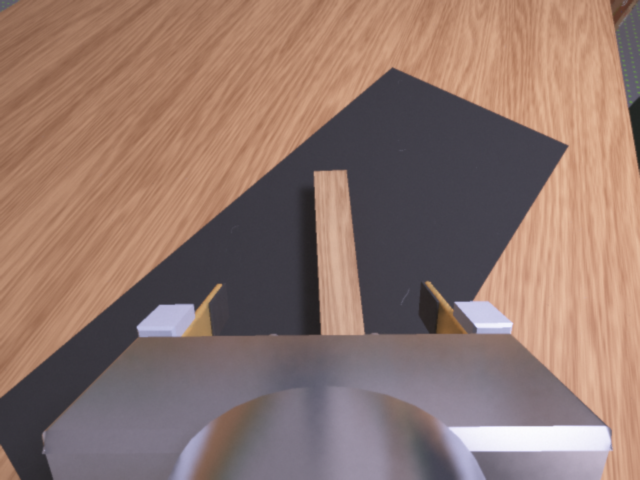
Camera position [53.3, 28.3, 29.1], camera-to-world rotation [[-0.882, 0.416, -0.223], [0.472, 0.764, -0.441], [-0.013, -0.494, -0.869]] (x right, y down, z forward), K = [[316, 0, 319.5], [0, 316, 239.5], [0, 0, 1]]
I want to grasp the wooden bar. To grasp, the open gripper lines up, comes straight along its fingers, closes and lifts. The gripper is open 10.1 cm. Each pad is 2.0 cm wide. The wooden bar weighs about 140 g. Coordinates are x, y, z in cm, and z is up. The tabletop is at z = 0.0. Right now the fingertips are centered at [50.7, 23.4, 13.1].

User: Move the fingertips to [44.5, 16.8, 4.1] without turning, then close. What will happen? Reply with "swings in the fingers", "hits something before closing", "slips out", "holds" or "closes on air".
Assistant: closes on air

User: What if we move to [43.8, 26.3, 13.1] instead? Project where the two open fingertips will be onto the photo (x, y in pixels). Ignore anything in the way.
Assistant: [368, 286] and [557, 284]

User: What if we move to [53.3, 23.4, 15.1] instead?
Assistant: [160, 312] and [383, 309]

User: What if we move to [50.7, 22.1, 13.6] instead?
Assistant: [216, 276] and [406, 274]

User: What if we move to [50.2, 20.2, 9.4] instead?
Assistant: [233, 274] and [382, 273]
